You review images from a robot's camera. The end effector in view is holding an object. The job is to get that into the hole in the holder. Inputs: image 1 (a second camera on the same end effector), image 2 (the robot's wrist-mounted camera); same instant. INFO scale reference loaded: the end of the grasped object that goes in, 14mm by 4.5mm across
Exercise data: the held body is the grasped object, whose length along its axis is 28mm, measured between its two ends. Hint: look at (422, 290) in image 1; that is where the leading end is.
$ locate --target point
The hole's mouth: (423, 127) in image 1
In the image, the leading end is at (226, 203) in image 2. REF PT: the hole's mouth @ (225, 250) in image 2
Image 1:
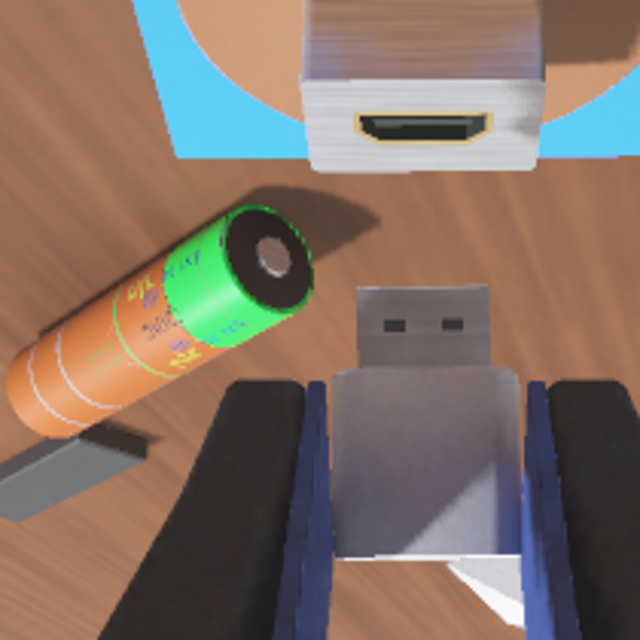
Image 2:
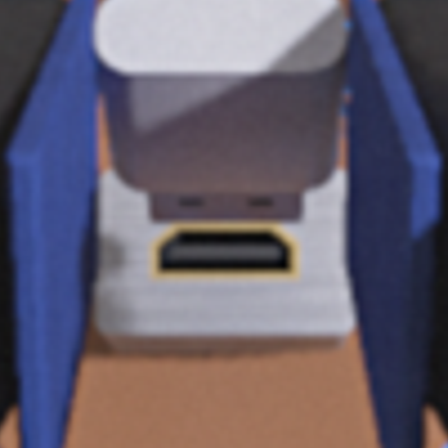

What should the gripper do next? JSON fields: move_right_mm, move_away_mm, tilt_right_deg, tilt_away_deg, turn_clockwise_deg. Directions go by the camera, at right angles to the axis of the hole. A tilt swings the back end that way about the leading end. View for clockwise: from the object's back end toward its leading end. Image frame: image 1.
{"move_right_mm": 0.2, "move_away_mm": -0.7, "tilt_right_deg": 0, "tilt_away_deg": -16, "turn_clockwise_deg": 0}
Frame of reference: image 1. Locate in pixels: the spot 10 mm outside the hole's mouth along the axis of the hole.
(424, 202)
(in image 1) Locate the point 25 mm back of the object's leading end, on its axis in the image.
(426, 524)
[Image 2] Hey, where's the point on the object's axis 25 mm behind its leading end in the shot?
(221, 53)
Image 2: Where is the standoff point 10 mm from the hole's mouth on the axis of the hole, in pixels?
(224, 232)
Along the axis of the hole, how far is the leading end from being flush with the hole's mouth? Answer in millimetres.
20.8 mm
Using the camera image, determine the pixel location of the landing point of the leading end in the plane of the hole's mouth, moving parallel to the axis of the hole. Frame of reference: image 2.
(227, 243)
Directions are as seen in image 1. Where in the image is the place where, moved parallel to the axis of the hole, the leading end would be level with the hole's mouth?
(421, 131)
